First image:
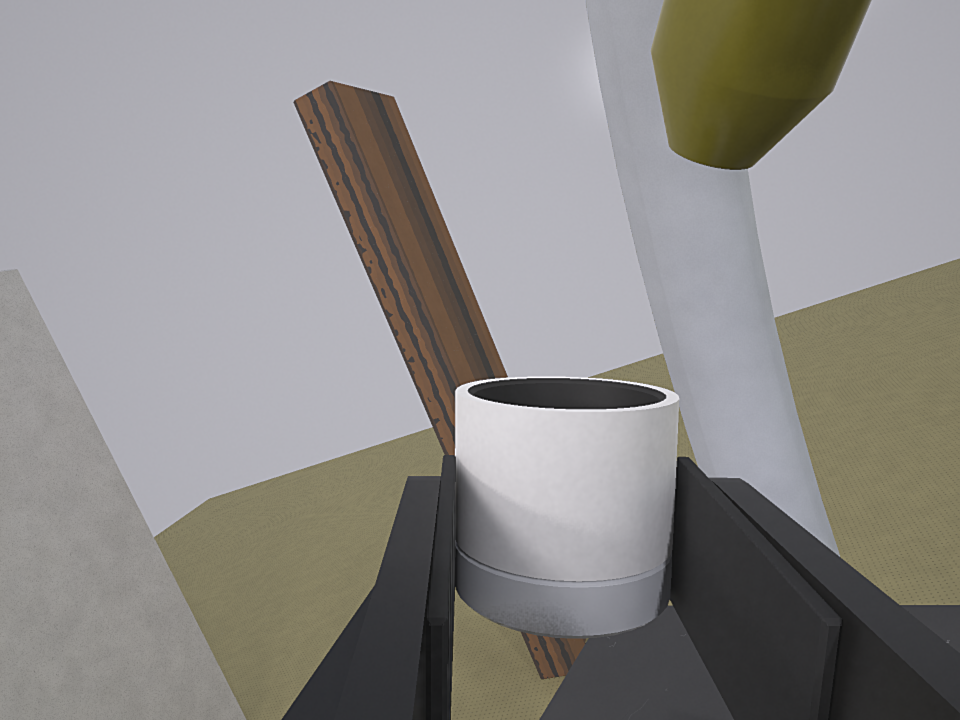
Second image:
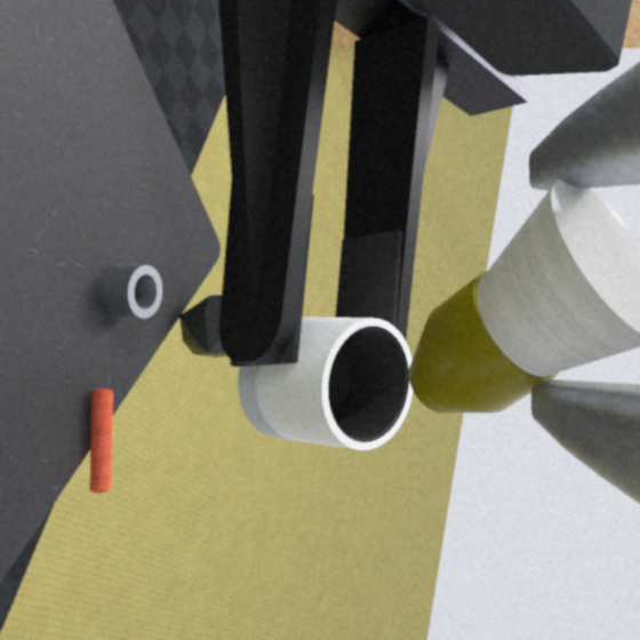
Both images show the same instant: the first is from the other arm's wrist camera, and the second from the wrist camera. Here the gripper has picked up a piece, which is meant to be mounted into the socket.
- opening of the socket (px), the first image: (565, 391)
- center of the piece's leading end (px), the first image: (711, 152)
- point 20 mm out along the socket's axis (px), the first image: (569, 218)
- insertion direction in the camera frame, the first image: [-0.01, 0.99, 0.11]
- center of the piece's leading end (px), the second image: (431, 385)
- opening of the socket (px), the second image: (371, 383)
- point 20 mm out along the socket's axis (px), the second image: (452, 390)
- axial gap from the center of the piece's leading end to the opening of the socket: 27.6 mm
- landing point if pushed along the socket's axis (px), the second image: (310, 376)
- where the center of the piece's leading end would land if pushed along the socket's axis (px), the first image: (699, 392)
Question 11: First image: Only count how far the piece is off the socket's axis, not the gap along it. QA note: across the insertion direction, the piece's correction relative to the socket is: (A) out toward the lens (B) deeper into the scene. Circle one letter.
A
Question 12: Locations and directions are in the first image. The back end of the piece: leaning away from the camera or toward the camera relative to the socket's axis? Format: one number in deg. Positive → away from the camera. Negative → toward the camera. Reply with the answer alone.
-29
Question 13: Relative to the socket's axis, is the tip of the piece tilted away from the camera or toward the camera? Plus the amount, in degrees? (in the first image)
away, 29°
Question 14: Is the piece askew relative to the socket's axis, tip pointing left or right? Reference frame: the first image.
left
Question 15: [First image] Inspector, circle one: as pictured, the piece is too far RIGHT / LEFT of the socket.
Right
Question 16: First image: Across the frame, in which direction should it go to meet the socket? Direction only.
left
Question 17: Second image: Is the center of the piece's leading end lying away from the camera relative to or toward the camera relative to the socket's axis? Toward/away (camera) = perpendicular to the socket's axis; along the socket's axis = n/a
toward
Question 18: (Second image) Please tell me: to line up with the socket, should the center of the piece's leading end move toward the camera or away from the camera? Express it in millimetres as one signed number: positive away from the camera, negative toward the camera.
16.0
